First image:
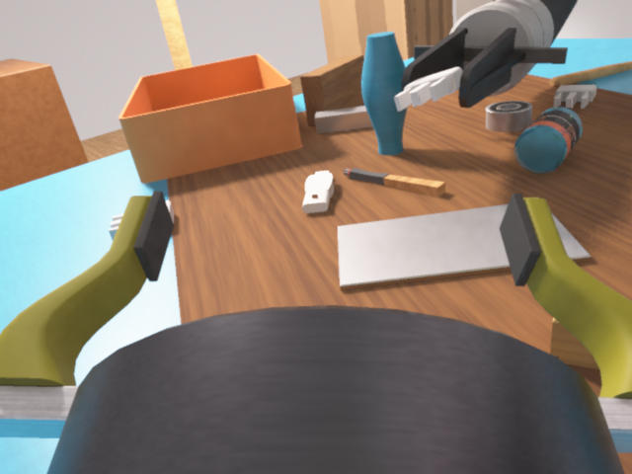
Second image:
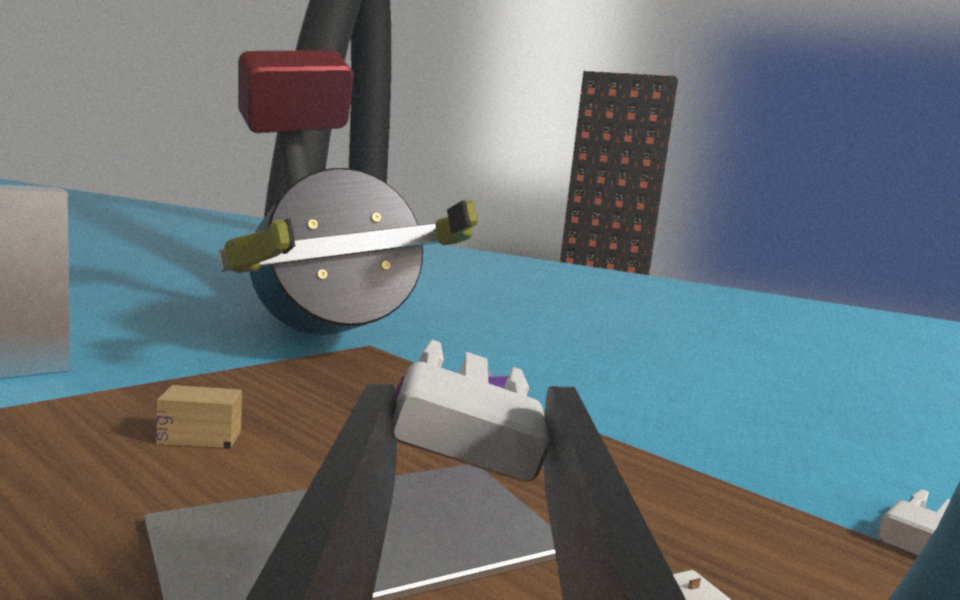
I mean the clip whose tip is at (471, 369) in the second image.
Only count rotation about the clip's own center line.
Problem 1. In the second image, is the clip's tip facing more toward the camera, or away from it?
Away
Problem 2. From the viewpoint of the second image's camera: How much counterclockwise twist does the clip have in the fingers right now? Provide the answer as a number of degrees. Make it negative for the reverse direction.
-19
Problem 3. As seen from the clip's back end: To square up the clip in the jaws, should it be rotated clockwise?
No
